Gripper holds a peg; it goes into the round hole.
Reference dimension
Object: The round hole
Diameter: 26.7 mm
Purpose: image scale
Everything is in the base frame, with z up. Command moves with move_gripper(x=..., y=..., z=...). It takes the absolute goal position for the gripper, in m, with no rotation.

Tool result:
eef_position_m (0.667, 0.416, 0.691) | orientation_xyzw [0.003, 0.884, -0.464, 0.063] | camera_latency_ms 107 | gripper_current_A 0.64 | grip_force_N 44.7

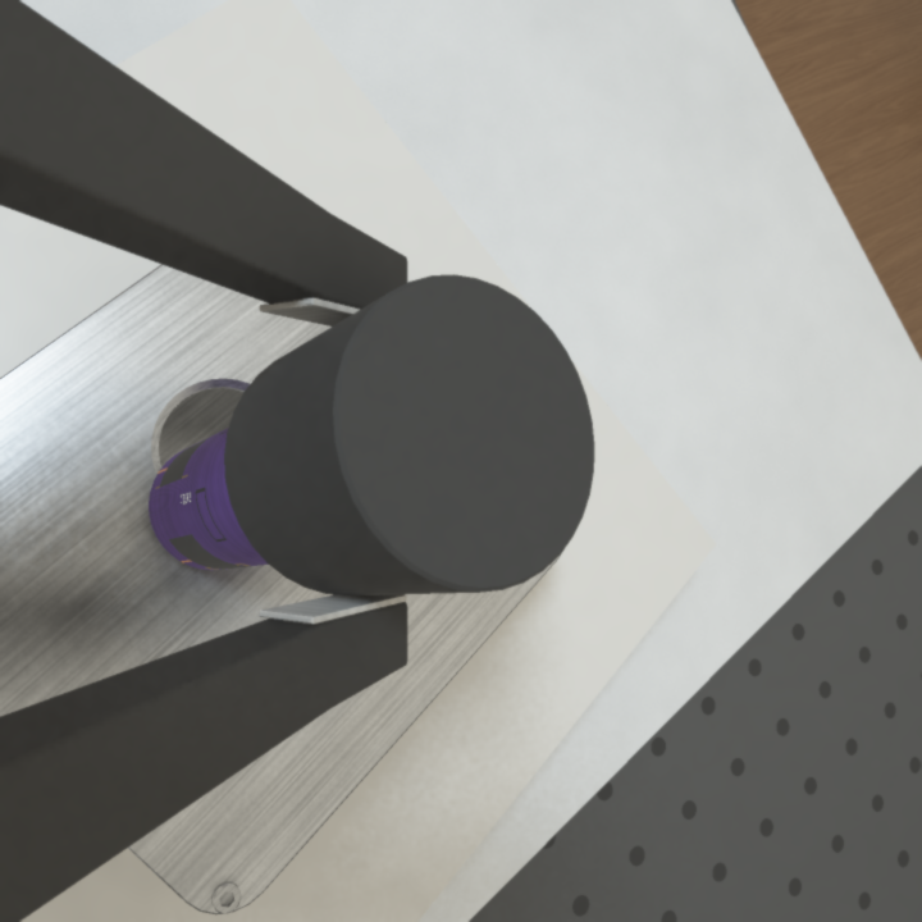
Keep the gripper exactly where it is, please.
move_gripper(x=0.667, y=0.416, z=0.691)
